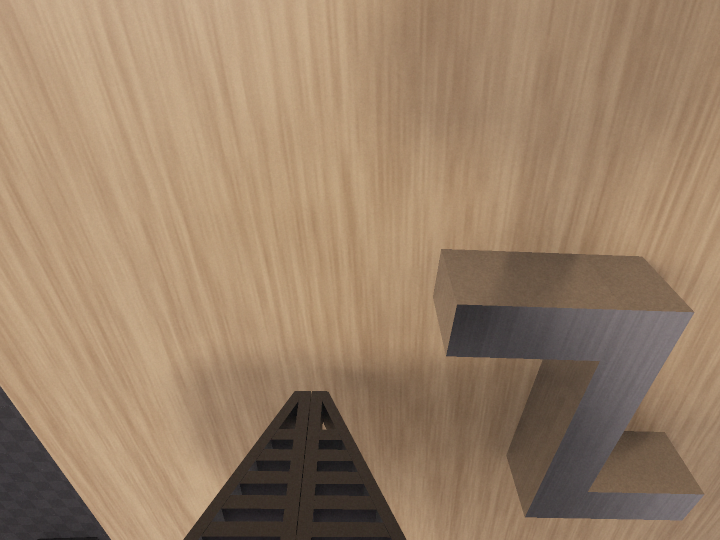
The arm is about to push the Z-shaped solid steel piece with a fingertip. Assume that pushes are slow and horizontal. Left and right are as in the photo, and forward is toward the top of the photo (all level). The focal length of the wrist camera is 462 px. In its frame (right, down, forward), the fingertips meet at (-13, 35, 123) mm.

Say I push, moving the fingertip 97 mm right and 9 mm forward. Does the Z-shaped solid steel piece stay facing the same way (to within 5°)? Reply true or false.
false
